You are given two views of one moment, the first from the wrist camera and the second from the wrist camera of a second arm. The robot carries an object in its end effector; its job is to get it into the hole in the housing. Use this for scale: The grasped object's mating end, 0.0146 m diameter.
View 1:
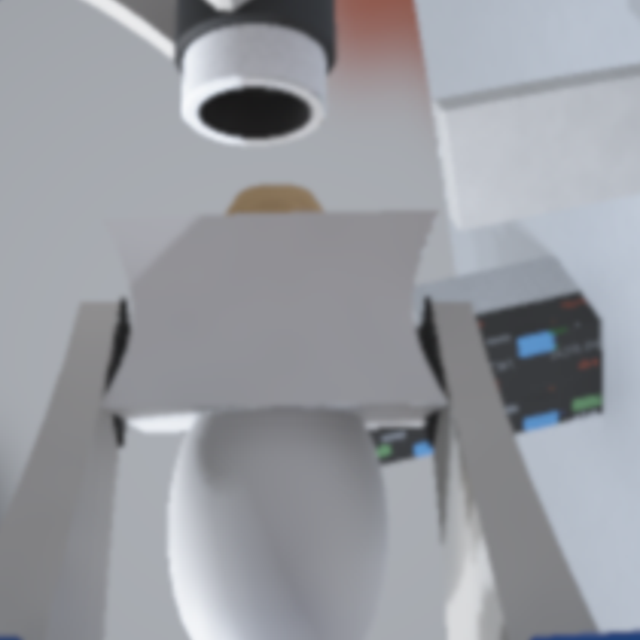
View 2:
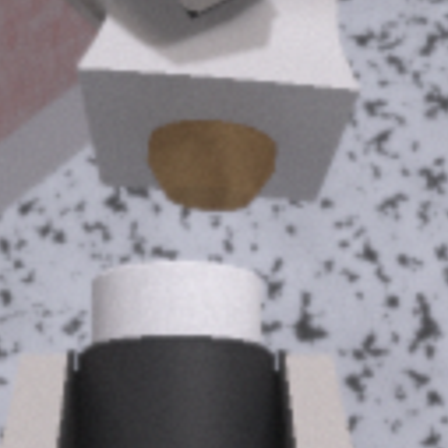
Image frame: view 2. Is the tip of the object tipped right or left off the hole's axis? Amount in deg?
left, 5 deg
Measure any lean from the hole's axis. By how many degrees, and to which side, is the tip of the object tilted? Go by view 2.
5° to the left
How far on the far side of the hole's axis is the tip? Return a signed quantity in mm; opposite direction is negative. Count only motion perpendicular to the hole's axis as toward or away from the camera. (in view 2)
2.4
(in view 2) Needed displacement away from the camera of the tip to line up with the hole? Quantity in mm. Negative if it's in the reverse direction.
-2.4
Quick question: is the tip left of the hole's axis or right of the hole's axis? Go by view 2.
right
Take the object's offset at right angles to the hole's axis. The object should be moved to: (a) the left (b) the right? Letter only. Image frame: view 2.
a
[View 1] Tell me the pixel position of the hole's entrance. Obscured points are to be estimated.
(254, 114)
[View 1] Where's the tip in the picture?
(274, 196)
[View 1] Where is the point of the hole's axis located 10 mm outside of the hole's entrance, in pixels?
(254, 185)
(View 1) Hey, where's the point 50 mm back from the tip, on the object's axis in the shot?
(279, 598)
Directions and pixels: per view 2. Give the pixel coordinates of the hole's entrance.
(176, 280)
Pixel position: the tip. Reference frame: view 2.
(208, 199)
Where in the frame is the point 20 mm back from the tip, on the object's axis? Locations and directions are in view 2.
(220, 39)
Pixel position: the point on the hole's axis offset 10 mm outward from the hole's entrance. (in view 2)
(176, 193)
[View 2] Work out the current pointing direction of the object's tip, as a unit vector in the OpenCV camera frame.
[-0.08, 0.99, -0.10]
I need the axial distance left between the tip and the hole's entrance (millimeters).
10.0 mm
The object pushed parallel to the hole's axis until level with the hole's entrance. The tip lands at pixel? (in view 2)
(209, 285)
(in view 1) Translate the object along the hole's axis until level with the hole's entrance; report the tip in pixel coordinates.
(274, 126)
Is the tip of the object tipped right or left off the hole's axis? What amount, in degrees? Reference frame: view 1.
left, 1 deg
